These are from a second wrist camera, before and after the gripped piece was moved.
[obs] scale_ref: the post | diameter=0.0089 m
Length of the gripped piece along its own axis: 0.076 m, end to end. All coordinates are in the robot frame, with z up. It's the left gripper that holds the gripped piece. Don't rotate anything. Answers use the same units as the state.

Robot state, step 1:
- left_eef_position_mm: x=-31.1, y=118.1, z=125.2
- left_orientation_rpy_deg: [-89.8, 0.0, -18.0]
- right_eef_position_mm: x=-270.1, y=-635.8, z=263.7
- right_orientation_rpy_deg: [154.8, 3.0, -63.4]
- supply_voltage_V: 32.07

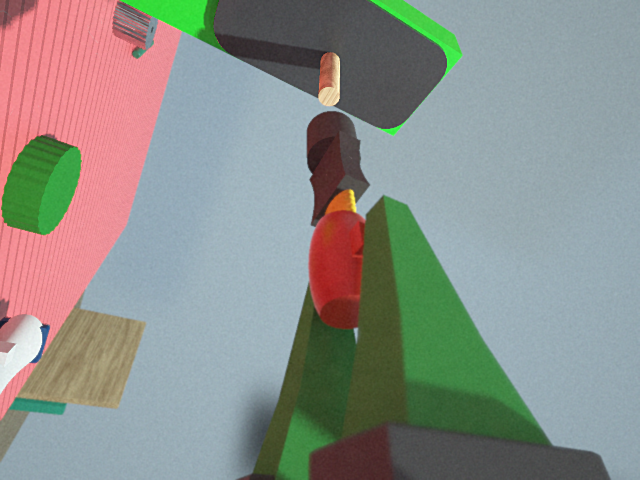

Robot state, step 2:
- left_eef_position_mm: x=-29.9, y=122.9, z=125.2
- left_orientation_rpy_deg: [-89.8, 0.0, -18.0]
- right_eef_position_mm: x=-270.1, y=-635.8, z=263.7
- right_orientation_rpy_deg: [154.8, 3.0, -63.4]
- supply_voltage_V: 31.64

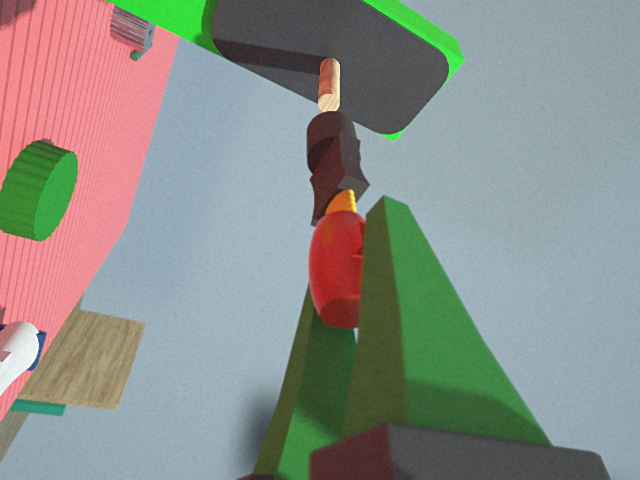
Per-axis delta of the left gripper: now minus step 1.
x=1.2, y=4.8, z=0.0
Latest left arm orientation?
[-89.8, 0.0, -18.0]
